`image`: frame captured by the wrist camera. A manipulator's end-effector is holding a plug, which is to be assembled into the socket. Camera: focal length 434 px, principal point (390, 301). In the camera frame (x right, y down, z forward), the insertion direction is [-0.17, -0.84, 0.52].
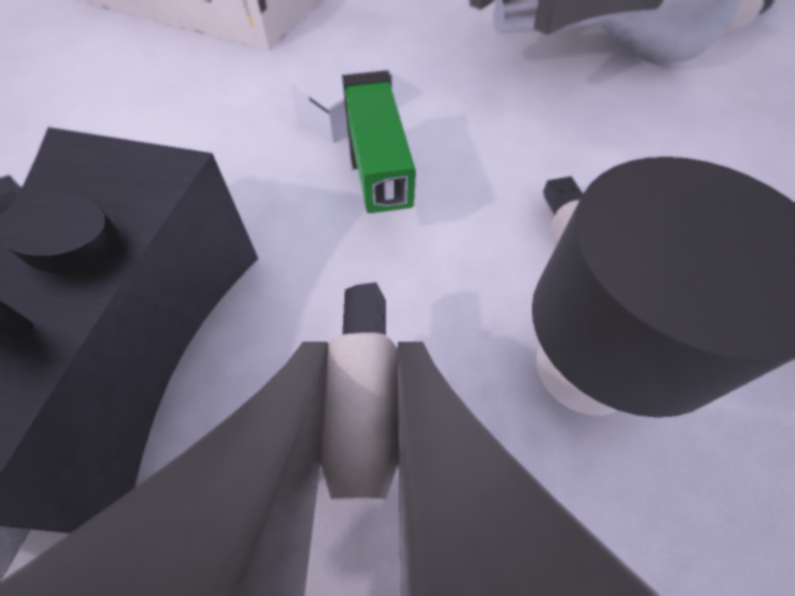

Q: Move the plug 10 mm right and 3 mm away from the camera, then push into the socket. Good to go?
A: Not yet. Tilt the plug's tail end 10 degrees right and 3 degrees toward the camera, pivoting on its tip. Turn it 14 degrees clockwise, as seen from its tail end. Then make that move, and slide it straight in.
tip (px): (365, 292)
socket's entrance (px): (390, 192)
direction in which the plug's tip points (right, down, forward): [0.00, -0.88, 0.47]
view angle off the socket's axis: 45 degrees
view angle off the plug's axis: 61 degrees
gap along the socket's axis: 30 mm
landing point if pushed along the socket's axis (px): (347, 192)
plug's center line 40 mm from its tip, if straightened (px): (399, 492)
